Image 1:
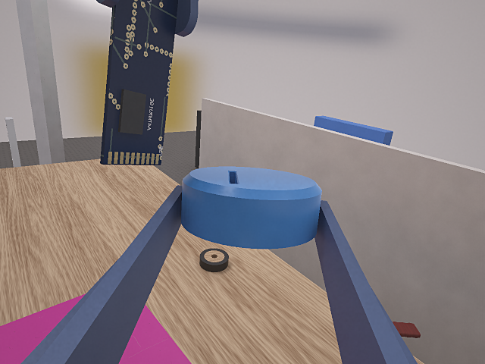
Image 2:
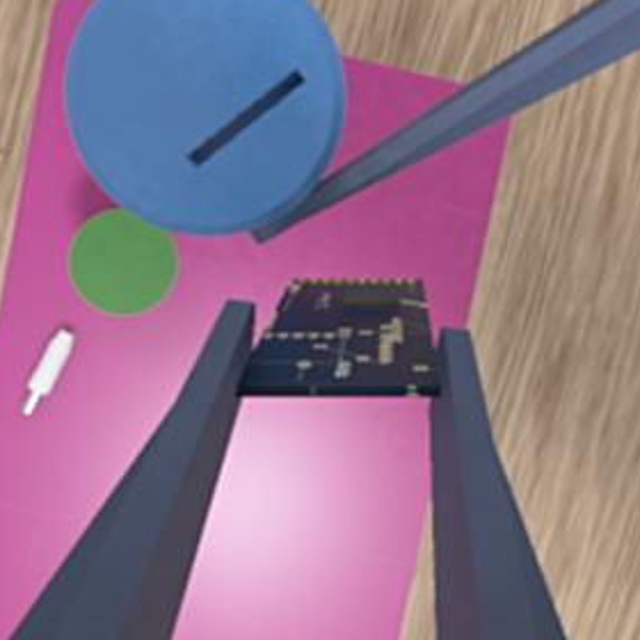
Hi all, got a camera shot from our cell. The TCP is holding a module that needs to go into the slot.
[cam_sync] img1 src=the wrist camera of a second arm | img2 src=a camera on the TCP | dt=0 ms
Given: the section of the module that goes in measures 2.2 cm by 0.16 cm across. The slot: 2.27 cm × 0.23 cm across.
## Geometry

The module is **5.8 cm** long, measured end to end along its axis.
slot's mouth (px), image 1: [233, 176]
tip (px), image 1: [133, 164]
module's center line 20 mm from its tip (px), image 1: [139, 101]
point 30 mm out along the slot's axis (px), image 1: [239, 79]
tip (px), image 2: [356, 283]
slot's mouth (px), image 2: [246, 119]
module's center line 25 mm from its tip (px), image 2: [350, 318]
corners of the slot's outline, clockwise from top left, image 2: [187, 156], [296, 69], [305, 80], [196, 167]
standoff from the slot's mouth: 1 mm
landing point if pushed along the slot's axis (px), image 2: [356, 281]
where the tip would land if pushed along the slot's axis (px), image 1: [133, 169]

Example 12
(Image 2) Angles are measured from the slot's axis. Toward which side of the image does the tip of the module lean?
Right

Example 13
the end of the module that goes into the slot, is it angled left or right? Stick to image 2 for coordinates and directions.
right

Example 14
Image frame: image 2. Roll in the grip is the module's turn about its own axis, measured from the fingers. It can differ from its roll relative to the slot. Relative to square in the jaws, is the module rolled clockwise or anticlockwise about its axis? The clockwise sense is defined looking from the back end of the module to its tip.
anticlockwise

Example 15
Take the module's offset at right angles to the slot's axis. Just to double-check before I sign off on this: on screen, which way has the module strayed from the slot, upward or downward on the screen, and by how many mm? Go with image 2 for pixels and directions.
Downward, 27 mm

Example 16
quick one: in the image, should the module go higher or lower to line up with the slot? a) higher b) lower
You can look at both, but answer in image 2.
a

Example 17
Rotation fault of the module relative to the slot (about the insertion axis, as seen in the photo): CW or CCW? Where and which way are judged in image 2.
CW

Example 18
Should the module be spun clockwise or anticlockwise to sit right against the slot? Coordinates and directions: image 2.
anticlockwise

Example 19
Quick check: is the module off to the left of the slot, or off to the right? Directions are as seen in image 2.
It's off to the right.

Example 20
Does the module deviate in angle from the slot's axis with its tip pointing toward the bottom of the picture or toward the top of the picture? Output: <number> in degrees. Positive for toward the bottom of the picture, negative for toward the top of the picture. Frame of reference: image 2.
1

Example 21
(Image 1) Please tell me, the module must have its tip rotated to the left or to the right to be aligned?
To the right.

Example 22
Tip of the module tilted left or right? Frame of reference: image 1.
Left
